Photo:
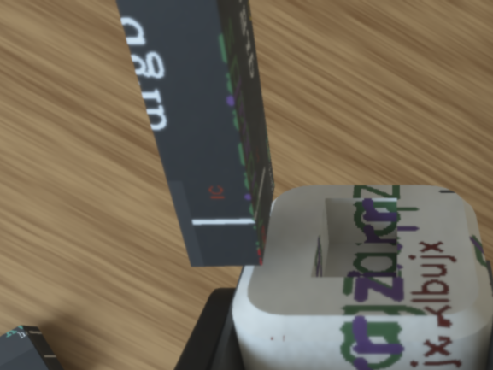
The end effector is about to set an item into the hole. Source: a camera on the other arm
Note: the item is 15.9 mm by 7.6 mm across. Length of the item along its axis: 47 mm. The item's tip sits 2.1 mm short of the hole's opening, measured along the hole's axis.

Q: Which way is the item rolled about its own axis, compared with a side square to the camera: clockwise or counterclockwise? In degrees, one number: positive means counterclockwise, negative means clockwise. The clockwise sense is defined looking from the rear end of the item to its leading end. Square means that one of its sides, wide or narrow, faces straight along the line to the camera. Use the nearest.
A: -14
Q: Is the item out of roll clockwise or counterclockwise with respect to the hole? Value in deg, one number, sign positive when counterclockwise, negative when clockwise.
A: 4
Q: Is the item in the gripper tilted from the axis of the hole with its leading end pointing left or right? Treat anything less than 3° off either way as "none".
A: none
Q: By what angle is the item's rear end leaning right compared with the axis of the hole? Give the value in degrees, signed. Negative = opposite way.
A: 0
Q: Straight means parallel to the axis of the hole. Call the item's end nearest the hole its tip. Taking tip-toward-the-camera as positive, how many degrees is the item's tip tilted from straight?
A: -5 degrees
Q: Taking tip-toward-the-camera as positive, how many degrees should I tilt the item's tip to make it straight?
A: 5 degrees
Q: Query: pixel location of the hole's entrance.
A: [357, 233]
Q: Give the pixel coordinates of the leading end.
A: [236, 224]
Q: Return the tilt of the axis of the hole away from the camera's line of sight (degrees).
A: 58°
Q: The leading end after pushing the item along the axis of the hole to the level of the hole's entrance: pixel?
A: [239, 239]
